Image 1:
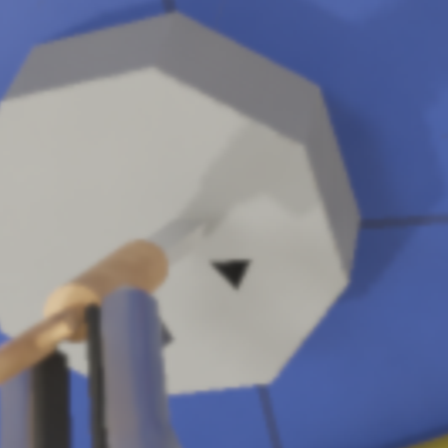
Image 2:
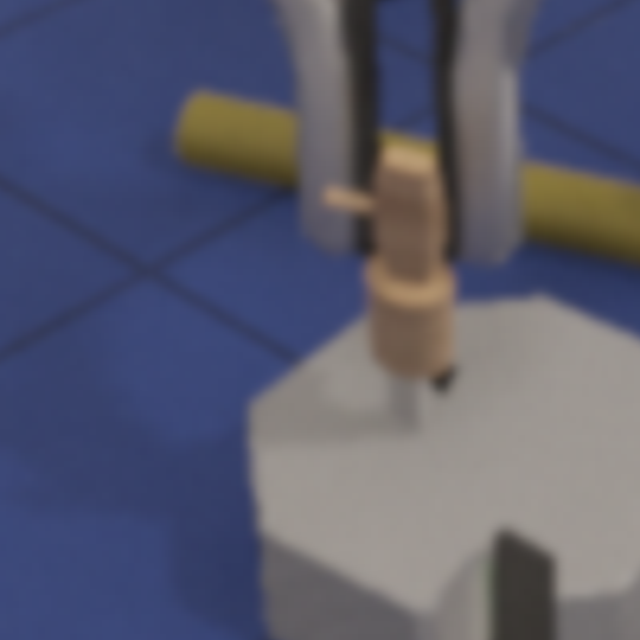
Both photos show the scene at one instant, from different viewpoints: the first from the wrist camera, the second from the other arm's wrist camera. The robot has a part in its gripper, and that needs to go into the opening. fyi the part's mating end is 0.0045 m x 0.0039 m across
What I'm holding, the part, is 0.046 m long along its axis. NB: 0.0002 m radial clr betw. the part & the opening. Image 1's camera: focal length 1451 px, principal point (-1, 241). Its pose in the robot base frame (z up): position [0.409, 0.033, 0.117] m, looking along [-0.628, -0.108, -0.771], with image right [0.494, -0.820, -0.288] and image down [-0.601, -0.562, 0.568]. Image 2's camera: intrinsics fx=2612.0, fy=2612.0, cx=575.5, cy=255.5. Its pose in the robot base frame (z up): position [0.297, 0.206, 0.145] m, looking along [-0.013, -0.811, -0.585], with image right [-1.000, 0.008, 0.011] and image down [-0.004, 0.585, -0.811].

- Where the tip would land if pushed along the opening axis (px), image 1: (194, 224)
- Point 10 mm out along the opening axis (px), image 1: (218, 319)
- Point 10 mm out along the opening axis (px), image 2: (436, 302)
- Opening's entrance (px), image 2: (438, 377)
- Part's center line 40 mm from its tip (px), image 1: (5, 363)

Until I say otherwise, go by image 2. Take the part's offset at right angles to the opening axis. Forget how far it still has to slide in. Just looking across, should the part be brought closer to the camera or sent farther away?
farther away
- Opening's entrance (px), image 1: (232, 270)
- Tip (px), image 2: (412, 415)

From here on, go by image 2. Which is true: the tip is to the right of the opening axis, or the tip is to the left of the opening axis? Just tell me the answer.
Left

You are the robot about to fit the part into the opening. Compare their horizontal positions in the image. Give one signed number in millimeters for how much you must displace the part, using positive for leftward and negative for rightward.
-2.8 mm
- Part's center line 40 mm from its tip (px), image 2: (408, 198)
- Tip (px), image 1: (192, 229)
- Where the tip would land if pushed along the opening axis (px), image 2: (412, 422)

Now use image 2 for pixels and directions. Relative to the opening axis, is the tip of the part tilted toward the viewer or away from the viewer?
Away

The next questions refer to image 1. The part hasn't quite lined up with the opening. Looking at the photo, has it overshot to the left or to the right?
It has overshot to the left.

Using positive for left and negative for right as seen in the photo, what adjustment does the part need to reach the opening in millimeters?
-6.1 mm
